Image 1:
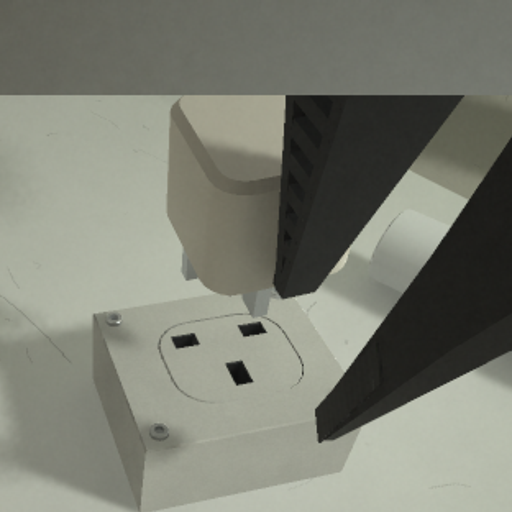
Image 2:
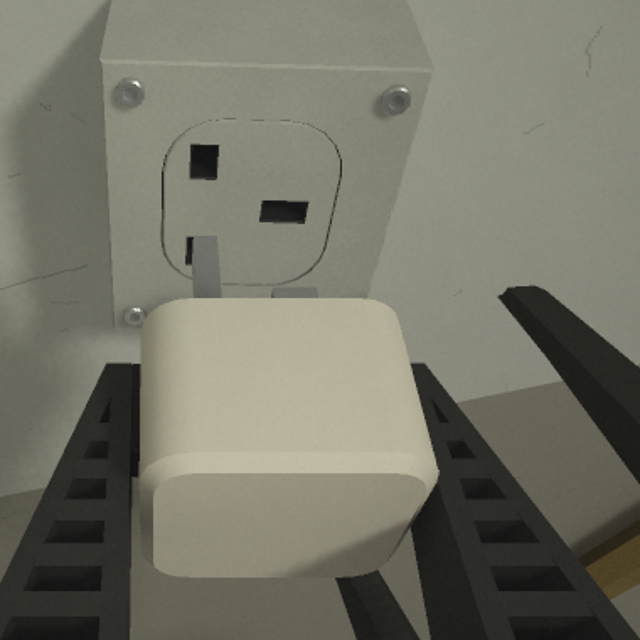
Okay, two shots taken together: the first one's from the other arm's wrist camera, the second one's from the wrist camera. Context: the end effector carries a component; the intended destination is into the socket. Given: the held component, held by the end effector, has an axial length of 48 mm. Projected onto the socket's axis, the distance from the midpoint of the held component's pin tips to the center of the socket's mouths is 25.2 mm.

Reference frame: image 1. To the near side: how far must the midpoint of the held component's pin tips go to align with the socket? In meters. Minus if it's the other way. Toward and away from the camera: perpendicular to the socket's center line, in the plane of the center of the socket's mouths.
-0.0002

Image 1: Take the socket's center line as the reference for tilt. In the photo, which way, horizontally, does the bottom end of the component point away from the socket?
Right

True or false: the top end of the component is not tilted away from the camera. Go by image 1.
True
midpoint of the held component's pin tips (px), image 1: (243, 289)
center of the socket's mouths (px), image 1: (229, 355)
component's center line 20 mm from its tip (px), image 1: (253, 229)
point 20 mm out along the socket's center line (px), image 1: (240, 303)
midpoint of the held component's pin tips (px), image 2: (252, 292)
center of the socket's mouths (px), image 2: (247, 210)
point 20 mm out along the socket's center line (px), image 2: (250, 274)
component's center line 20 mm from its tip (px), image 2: (261, 378)
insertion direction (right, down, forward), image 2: [0.05, -0.75, 0.66]
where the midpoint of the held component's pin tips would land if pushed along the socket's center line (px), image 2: (248, 211)
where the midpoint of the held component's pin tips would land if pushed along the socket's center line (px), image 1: (230, 356)
